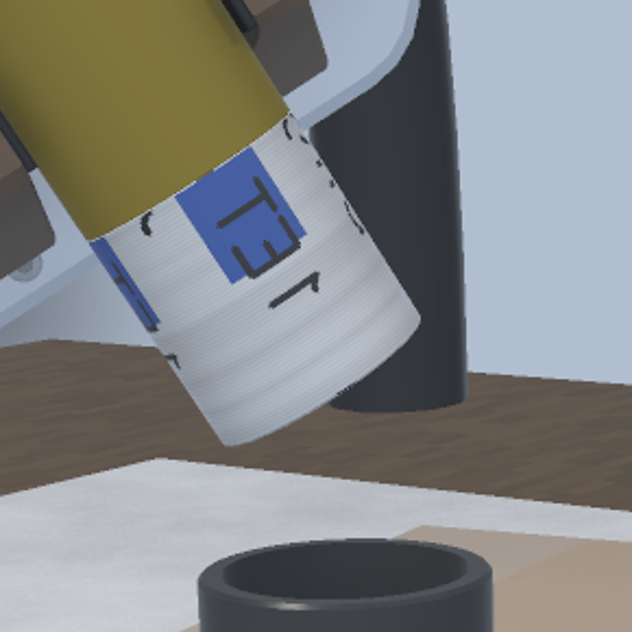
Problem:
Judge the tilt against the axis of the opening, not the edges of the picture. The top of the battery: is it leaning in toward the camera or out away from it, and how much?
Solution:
In toward the camera, 3 degrees

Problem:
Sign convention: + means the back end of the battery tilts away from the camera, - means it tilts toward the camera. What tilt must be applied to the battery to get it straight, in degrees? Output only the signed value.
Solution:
+3

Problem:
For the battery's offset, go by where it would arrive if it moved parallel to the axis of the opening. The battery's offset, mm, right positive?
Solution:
-1 mm

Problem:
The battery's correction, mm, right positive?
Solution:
1 mm

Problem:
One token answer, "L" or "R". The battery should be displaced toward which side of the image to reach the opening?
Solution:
R

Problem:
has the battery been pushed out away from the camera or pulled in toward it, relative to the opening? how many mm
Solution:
pushed out away from the camera, 6 mm

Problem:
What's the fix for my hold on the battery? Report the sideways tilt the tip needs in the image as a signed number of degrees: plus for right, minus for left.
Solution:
-31°

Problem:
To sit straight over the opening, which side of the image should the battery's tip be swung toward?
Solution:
Left
